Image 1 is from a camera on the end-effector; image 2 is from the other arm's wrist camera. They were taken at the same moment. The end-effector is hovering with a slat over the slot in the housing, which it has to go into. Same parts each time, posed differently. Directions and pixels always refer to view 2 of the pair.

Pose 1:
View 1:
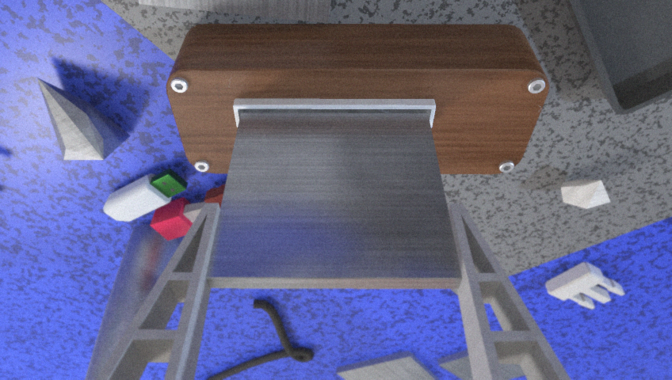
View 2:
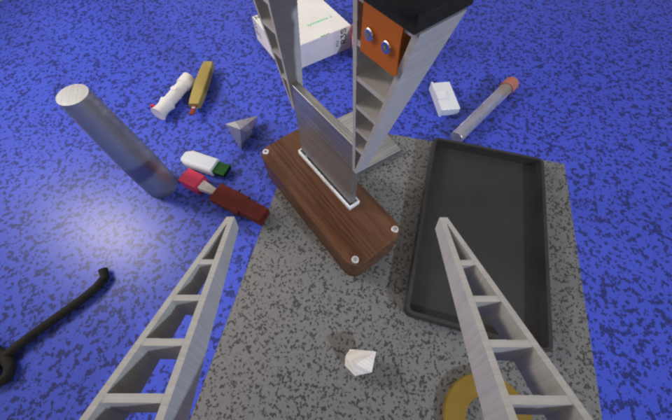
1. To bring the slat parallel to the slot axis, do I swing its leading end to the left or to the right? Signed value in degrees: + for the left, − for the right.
0
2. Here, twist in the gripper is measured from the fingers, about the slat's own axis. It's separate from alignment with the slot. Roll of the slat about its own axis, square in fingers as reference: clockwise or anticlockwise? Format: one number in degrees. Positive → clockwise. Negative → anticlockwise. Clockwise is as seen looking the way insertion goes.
0
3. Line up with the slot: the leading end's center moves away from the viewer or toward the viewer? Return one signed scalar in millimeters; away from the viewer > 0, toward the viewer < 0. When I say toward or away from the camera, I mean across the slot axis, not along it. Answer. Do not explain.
0.0
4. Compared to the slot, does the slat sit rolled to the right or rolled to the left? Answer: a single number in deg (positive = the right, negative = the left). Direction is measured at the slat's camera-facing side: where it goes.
0
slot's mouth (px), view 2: (327,174)

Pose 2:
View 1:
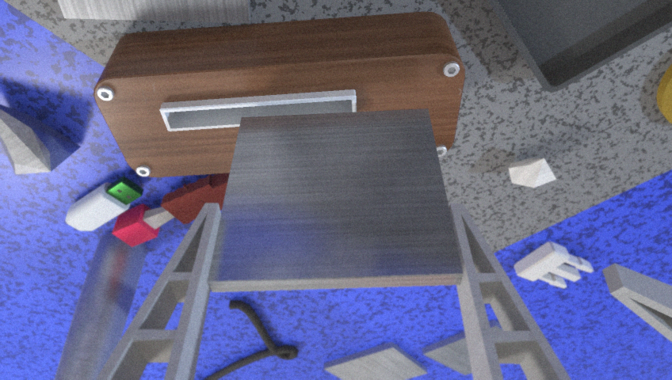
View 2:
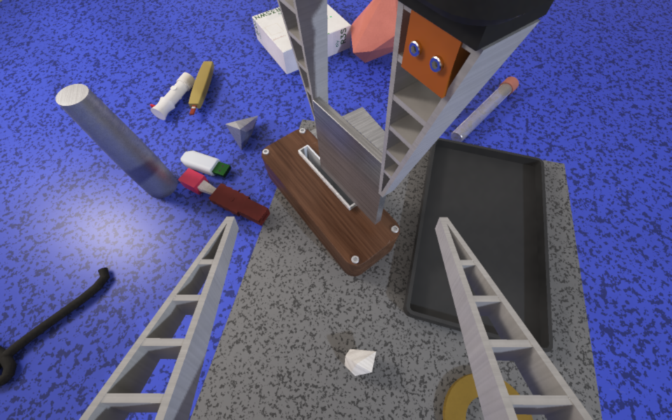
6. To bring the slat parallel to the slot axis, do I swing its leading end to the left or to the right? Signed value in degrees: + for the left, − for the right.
1
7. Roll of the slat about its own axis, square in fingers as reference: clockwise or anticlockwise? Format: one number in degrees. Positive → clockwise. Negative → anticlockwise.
-4
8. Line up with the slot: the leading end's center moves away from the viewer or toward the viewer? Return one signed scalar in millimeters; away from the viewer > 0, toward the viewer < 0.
20.0
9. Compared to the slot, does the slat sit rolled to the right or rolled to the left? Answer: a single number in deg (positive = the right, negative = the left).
0
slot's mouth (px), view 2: (327,174)
